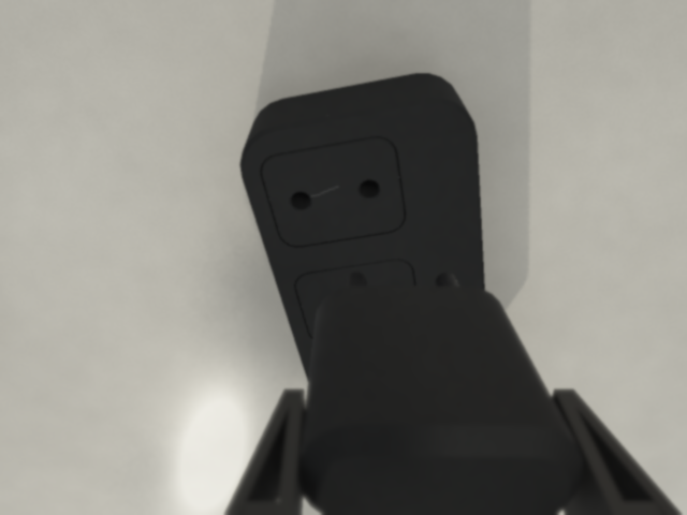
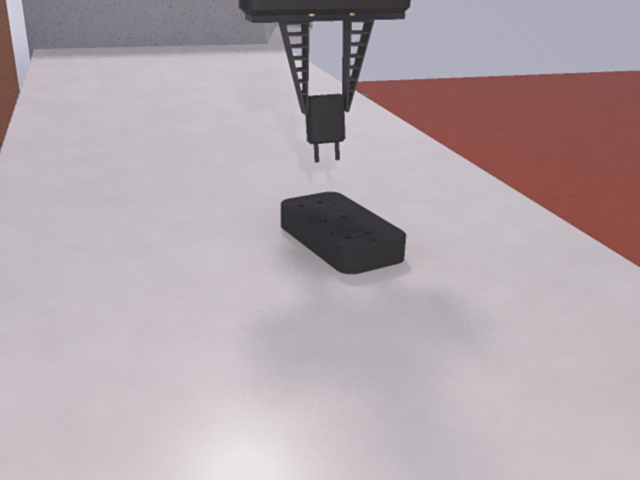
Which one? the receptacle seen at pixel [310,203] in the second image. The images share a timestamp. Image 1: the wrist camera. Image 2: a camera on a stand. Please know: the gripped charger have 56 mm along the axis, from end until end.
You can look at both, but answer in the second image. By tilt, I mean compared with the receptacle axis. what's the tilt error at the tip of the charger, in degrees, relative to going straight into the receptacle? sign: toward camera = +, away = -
+10°

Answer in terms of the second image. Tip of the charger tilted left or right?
Right

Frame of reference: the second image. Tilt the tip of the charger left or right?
Left

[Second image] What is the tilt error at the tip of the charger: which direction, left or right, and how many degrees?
Right, 4°

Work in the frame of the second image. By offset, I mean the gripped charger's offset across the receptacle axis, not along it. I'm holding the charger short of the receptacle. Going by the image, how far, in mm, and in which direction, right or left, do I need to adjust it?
14 mm, left

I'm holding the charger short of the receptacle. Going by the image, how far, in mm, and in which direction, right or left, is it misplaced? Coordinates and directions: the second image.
14 mm, right

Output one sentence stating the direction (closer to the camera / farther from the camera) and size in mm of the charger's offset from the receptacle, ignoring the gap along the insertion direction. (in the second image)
The charger is 4 mm farther from the camera.
